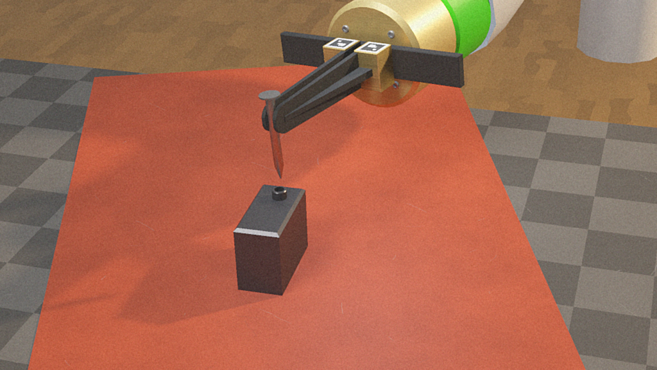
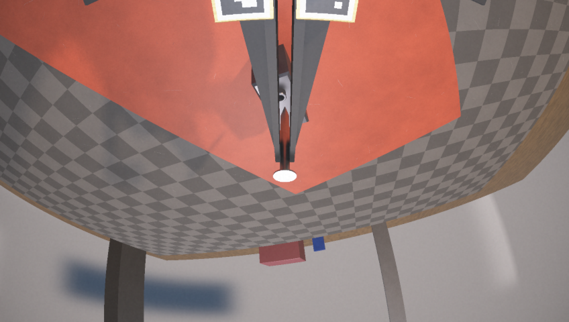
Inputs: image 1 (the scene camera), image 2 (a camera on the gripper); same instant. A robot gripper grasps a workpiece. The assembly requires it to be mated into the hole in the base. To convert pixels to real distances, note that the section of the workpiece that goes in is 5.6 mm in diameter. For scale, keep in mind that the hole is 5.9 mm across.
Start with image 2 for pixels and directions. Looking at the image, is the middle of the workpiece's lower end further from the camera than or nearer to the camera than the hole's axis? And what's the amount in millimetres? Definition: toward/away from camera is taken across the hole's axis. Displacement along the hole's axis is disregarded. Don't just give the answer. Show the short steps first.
Image 2: tip at [284, 107], hole at [280, 98]
Image 1: tip at [280, 178], hole at [279, 189]
Let g be the gap along the axis, d the offset away from image 2's camera, and s the offset to the right in image 2
s ≈ 2.4 mm
In image 2 it looks 6.5 mm out along the axis: 0.66 g + 0.75 d - 0.01 s = 6.5
In image 1 it looks 6.2 mm out along the axis: 0.87 g - 0.42 d - 0.27 s = 6.2
Solving: g = 8.5 mm, d = 1.2 mm
Final answer: 1.2 mm further
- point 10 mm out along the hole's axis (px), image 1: [278, 174]
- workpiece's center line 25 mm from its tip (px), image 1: [275, 139]
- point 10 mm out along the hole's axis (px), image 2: [281, 107]
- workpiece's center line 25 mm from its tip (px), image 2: [284, 135]
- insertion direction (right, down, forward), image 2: [-0.10, -0.83, 0.55]
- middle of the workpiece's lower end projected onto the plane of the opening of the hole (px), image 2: [283, 98]
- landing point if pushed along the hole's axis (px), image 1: [281, 191]

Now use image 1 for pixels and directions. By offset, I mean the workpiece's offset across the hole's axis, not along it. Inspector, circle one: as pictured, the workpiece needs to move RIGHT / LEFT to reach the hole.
Left

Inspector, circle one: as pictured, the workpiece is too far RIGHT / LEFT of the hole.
Right

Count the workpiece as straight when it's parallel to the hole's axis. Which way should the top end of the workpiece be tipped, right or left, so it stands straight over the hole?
It should be tipped right.

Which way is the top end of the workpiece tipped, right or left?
It's tipped left.
